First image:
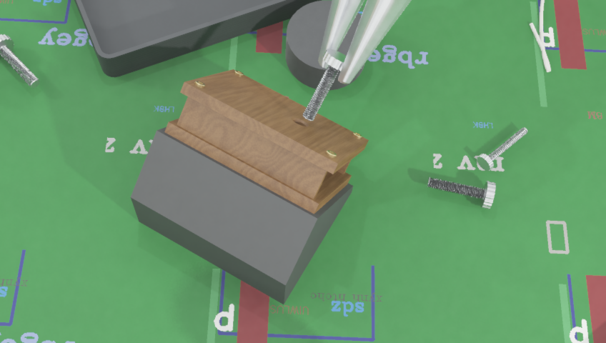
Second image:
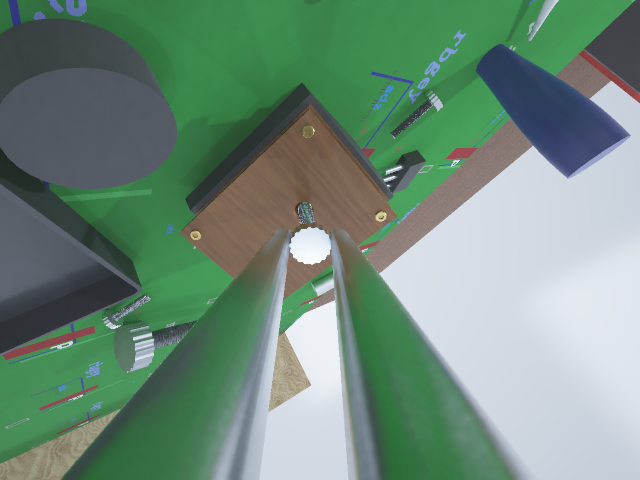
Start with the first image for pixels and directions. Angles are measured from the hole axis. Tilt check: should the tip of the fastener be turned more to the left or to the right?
right
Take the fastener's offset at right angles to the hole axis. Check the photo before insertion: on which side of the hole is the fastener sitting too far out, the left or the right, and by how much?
The right, 3 mm
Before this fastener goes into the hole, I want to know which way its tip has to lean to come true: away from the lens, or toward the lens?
Toward the lens
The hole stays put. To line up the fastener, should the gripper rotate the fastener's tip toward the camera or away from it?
Rotate the tip 4° toward the camera.
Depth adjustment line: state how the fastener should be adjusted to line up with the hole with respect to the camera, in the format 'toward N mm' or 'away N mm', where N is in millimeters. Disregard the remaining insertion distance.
toward 1 mm
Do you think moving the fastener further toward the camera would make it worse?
No
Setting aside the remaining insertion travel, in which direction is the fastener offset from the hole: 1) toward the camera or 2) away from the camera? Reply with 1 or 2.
2
